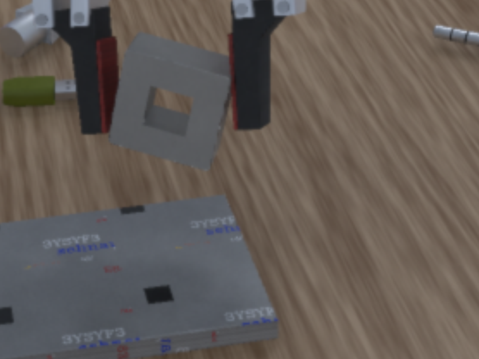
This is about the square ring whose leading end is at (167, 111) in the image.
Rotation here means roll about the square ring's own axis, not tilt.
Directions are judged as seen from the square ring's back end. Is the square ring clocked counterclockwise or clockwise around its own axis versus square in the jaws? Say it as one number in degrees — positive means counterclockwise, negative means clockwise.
19

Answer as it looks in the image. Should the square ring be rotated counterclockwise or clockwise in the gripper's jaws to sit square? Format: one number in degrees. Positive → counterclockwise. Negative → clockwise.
19

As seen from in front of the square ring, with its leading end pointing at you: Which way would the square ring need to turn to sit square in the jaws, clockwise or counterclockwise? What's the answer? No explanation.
Counterclockwise

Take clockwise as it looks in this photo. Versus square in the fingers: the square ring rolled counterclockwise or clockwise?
Clockwise
